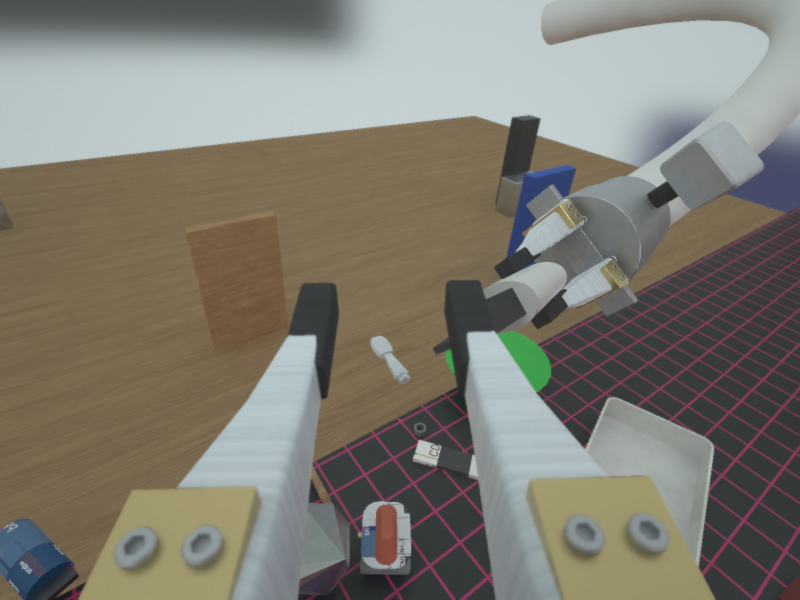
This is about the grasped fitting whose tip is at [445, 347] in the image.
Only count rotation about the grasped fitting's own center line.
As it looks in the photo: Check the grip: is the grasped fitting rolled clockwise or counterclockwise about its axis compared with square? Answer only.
Clockwise
